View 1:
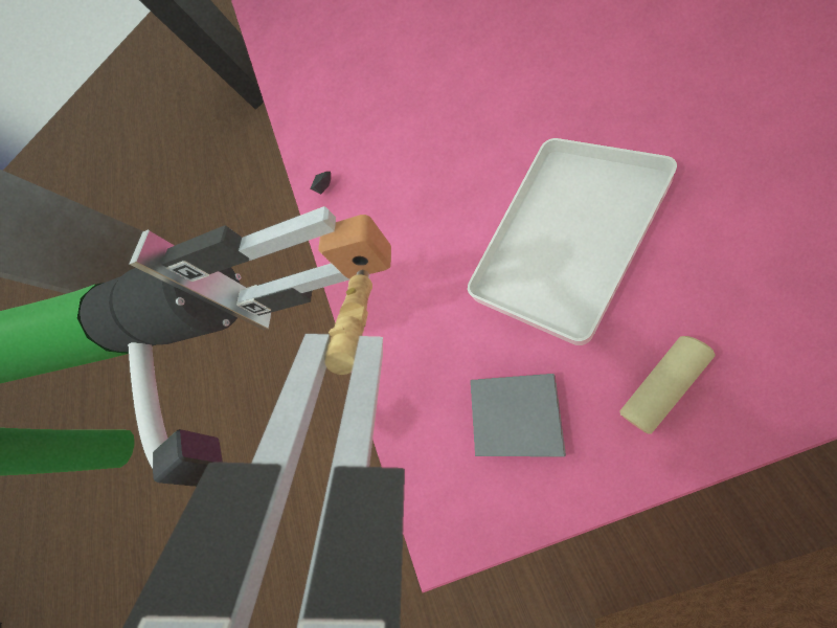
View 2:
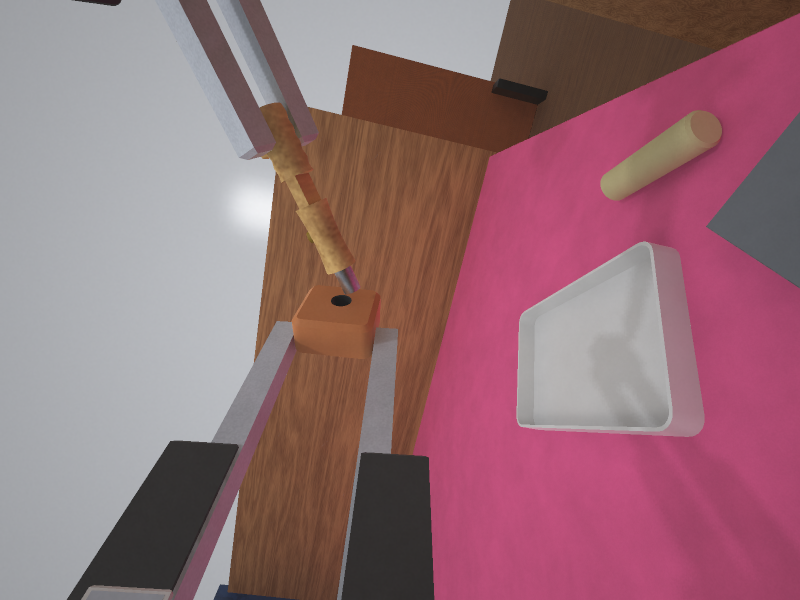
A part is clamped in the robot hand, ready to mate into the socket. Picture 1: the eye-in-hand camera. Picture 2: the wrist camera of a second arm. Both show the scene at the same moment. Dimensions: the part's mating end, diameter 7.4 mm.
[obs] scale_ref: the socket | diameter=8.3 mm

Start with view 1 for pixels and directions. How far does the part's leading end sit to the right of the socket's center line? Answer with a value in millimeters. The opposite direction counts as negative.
2.1
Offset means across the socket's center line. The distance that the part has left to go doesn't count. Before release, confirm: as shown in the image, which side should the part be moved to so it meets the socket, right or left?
Left
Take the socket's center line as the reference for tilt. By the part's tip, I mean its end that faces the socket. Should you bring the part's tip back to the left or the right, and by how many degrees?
The left, 6°
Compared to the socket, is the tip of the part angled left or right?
Right.
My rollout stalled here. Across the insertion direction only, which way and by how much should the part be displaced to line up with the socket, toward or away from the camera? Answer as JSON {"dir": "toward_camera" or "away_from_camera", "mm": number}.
{"dir": "toward_camera", "mm": 4.8}
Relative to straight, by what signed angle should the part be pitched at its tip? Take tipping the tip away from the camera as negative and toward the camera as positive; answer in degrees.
+27°
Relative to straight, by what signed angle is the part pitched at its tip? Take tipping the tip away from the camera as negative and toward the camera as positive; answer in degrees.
-27°
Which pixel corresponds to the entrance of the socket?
(360, 260)
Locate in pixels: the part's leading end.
(363, 275)
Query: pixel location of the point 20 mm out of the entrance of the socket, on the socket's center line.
(358, 291)
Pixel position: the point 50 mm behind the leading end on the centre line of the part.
(349, 329)
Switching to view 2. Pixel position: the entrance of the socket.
(341, 300)
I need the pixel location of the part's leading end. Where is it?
(352, 290)
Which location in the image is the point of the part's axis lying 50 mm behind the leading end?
(296, 173)
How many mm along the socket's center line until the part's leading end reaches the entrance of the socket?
6.2 mm
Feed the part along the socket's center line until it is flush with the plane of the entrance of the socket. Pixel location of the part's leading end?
(352, 302)
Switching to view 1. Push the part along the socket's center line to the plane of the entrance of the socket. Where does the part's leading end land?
(363, 266)
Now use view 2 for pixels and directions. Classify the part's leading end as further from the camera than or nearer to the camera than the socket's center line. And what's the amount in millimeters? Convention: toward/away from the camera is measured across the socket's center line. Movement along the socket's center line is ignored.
Nearer, 1.9 mm
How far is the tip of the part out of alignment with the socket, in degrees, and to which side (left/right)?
23 degrees, right
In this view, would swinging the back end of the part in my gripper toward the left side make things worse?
Yes
